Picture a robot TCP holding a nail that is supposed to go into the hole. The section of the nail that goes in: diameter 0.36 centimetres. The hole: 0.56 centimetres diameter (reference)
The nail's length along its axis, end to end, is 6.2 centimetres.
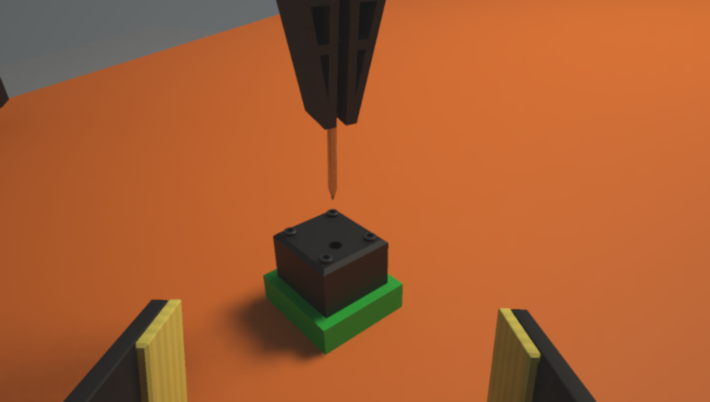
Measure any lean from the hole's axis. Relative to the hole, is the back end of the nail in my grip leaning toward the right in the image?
Yes
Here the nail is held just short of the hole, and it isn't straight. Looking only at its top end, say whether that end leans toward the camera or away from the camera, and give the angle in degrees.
Toward the camera, 4°
